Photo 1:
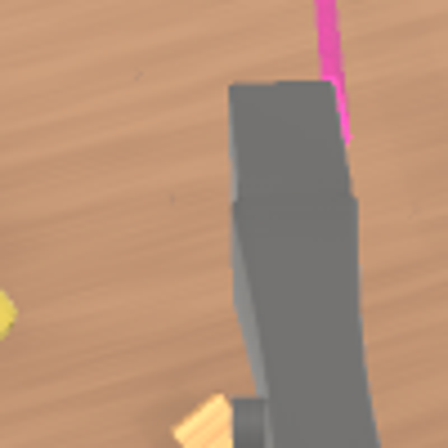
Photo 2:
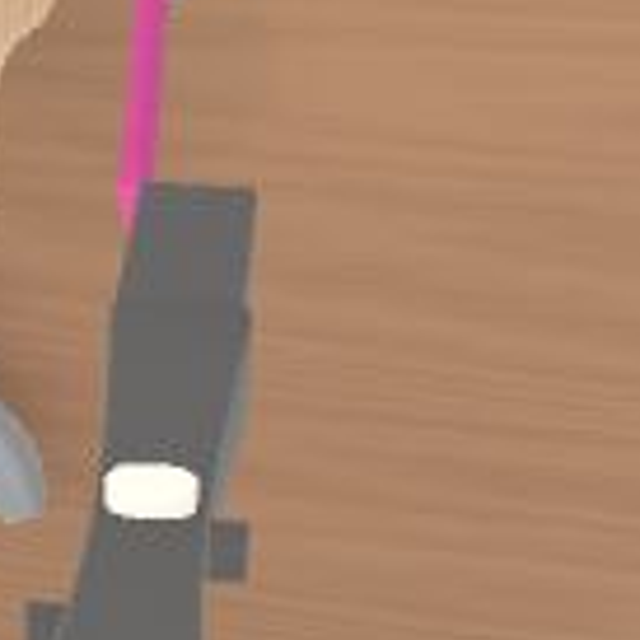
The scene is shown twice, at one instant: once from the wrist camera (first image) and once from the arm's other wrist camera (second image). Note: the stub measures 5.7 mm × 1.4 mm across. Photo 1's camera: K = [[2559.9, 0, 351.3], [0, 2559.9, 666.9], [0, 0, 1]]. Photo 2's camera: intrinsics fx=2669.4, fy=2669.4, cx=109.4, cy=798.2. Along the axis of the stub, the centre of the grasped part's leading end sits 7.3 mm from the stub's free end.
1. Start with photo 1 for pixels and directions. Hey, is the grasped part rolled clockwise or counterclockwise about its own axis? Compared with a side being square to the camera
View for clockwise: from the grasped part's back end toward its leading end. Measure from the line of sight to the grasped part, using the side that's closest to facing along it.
clockwise
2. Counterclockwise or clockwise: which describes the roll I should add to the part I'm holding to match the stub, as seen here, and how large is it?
Counterclockwise, 12°.
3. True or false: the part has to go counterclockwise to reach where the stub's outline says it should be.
True.
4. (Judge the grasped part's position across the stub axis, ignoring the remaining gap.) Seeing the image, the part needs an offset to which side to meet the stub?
The right
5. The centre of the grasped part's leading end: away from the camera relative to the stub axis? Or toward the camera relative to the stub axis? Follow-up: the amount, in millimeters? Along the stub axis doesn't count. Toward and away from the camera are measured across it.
away, 0.5 mm
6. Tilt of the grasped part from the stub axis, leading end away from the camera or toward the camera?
toward
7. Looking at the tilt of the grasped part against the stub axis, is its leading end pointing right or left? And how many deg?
left, 2°
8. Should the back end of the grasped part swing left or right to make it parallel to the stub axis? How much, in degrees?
left, 2°
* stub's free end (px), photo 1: [336, 110]
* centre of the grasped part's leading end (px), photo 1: [281, 155]
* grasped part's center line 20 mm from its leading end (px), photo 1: [300, 291]
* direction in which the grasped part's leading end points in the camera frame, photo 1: [-0.08, -0.63, 0.78]
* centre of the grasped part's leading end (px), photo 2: [194, 269]
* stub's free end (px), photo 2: [134, 219]
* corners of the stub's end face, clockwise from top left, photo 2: [117, 185], [136, 182], [151, 253], [132, 256]
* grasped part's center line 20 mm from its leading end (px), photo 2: [172, 409]
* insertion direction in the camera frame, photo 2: [0.05, -0.68, 0.73]
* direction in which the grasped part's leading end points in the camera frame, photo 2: [0.09, -0.59, 0.80]
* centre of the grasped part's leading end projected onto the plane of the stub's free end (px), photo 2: [197, 212]
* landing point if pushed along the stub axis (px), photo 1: [280, 120]
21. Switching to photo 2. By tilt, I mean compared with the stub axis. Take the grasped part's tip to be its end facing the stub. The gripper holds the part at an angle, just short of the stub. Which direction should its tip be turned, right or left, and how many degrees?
Left, 3 degrees
